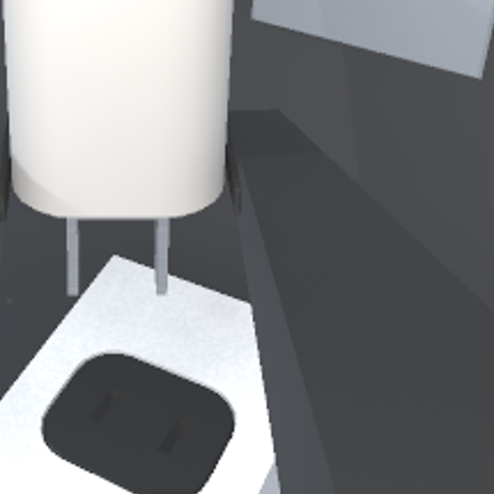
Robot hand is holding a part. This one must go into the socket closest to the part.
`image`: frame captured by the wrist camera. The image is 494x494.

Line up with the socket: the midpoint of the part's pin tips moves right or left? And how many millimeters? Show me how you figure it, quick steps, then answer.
Leading end at (117, 283), socket at (137, 420)
Gap along the axis ≈ 31.1 mm
Pushed straight in, it lands at (128, 422)
Its miss has a component of 9.7 px left
Scale that way ≈ 6.14 px/mm
Offset = 9.7 / 6.14 = 1.6 mm
Answer: Right, 1.6 mm
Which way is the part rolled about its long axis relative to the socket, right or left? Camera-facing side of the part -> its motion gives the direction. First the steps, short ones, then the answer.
Across its leading end, its midline runs from (68, 283) to (165, 283)
Matched to the socket, that would run from (76, 267) to (160, 299)
So it's rolled about 30° right
Answer: Right
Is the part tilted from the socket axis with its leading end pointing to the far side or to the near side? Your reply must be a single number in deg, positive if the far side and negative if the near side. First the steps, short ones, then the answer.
If it were straight, the part would be seen about 45° from end-on
It's seen about 52° from end-on
Its rear end leans 52 - 45 = 7° to the far side, so its leading end points to the near side
Answer: -7
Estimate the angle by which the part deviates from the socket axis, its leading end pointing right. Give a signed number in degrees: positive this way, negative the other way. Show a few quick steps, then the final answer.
Leading end at (117, 283)
30 mm back along its center line: (117, 103)
If it were straight, that would be at (103, 117)
The difference has a component of 14.4 px right
At about 7.51 px/mm, that's 14.4 / 7.51 = 1.9 mm
Its rear end leans asin(1.9 / 30) = 4° that way, so its leading end points left
Answer: -4
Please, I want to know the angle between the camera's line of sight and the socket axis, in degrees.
38°
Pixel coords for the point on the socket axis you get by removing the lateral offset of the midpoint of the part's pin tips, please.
(127, 281)
